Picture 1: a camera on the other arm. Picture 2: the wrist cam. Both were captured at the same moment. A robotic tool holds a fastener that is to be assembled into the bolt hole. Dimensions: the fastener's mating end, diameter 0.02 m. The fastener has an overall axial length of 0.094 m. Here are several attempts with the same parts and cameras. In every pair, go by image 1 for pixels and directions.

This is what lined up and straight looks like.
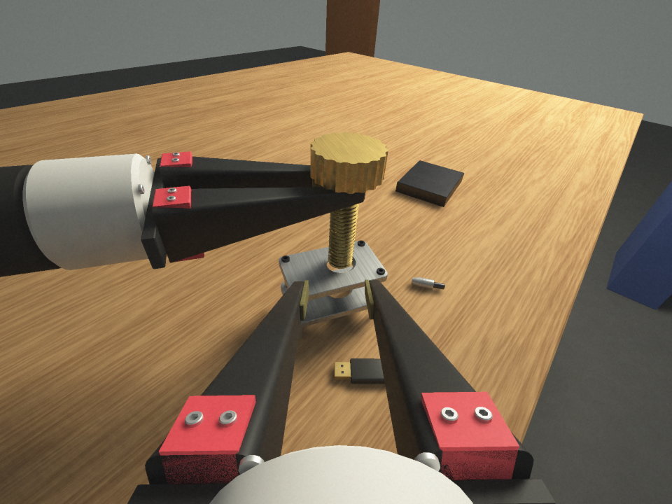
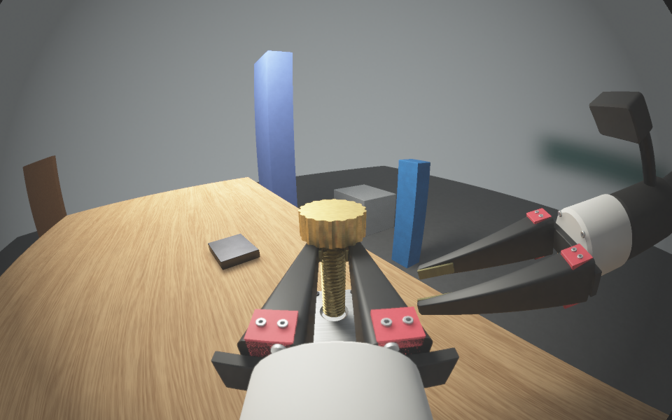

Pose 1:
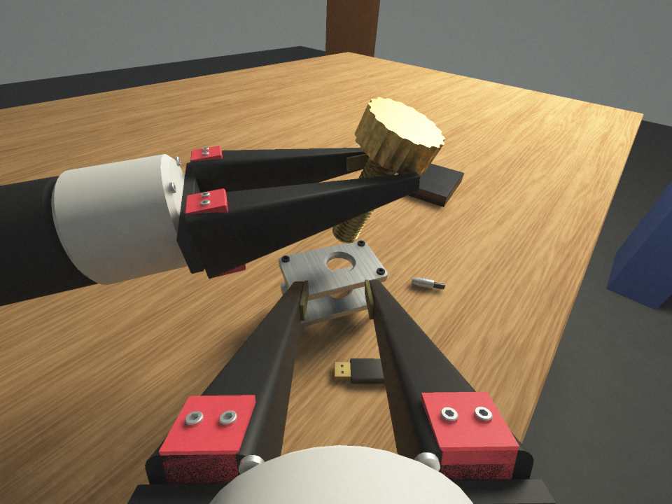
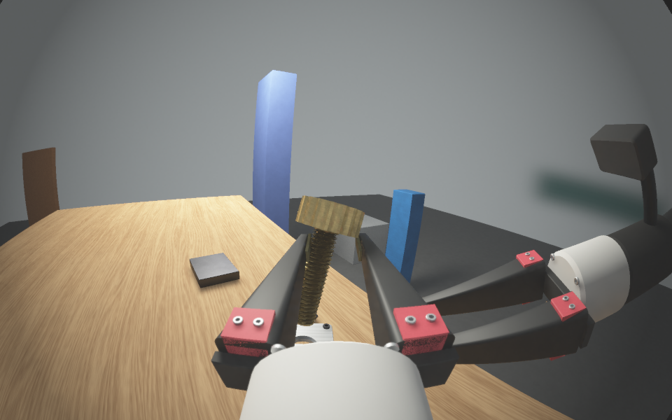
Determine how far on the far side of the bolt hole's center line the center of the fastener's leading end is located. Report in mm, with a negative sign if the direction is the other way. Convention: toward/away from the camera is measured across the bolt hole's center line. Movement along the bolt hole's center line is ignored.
+1.6
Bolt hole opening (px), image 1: (340,261)
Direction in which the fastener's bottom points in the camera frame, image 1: [-0.36, 0.63, 0.68]

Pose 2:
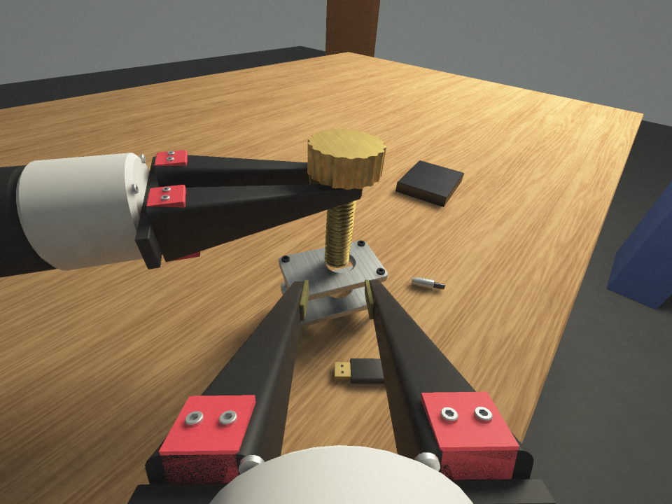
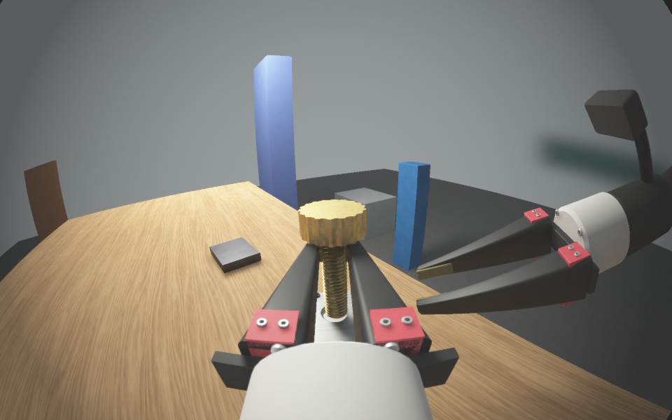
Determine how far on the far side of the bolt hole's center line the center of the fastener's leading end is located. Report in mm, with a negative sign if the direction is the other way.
-2.5
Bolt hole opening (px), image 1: (340,261)
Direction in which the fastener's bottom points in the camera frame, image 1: [-0.07, 0.78, 0.63]
